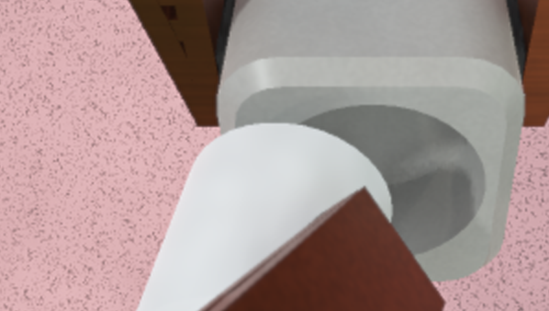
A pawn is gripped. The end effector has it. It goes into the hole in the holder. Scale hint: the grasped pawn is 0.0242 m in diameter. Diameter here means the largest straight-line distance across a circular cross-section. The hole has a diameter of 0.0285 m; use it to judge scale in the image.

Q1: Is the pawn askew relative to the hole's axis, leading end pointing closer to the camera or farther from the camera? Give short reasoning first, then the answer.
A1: If it were straight, the pawn would be seen about 48° from end-on
It's seen about 45° from end-on
Its tail end leans 48 - 45 = 3° closer to the camera, so its leading end points farther from the camera
So: farther
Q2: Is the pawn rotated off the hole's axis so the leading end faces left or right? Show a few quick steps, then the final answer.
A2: Leading end at (290, 200)
10 mm back along its center line: (275, 263)
If it were straight, that would be at (284, 267)
The difference has a component of 9.5 px left
At about 9.14 px/mm, that's 9.5 / 9.14 = 1.0 mm
Its tail end leans asin(1.0 / 10) = 6° that way, so its leading end points right
So: right
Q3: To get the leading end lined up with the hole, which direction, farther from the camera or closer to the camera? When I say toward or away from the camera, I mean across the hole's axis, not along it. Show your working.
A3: Leading end at (290, 200), hole at (372, 189)
Gap along the axis ≈ 5.8 mm
Pushed straight in, it lands at (293, 165)
Its miss has a component of 20.7 px closer to the camera
Scale that way ≈ 5.61 px/mm
Offset = 20.7 / 5.61 = 3.7 mm
So: farther
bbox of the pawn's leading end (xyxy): [193, 123, 387, 267]
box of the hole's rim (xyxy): [259, 105, 485, 260]
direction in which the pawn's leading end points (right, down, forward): [0.10, -0.65, 0.75]
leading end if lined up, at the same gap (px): (372, 224)
